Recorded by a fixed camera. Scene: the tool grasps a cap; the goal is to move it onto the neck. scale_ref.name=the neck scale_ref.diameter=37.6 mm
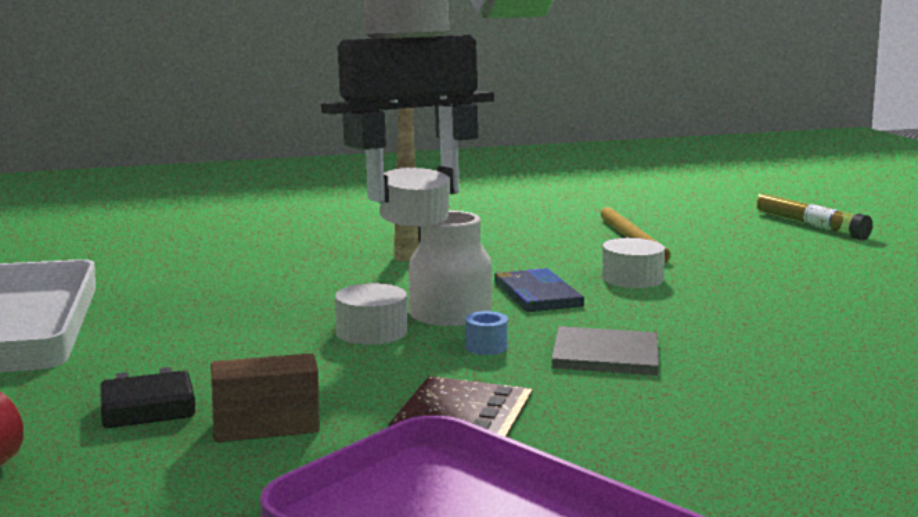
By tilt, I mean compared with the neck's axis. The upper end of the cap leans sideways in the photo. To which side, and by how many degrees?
Right, 2°
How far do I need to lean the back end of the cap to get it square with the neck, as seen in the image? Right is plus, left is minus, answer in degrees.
-2°
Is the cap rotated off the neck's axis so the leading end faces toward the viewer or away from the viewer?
away
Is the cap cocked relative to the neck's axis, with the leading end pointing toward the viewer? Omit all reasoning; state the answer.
no
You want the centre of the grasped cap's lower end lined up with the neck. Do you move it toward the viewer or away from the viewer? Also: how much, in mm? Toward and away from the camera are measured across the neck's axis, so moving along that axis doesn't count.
Unclear from this view: probably between 1.0 mm away and 16.0 mm away. A closer look or another angle would help.
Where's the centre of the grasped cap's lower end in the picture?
[414, 214]
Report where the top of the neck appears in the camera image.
[450, 217]
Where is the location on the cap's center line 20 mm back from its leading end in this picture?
[415, 183]
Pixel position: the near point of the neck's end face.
[451, 225]
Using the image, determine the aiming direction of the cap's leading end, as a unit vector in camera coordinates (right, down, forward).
[-0.05, 0.96, 0.28]
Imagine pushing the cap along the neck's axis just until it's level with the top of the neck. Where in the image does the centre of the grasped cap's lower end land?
[414, 219]
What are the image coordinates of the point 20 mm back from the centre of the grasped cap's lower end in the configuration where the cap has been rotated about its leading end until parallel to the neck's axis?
[414, 183]
